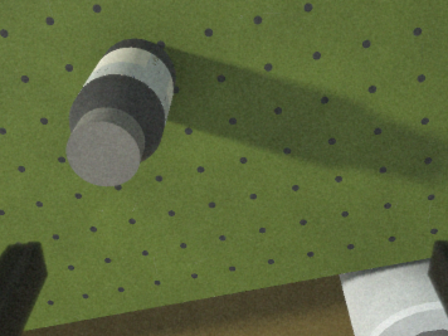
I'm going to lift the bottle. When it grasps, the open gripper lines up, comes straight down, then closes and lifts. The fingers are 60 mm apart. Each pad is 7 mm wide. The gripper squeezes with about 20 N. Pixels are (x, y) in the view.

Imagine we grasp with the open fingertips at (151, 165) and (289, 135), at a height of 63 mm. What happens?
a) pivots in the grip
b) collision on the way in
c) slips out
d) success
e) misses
b
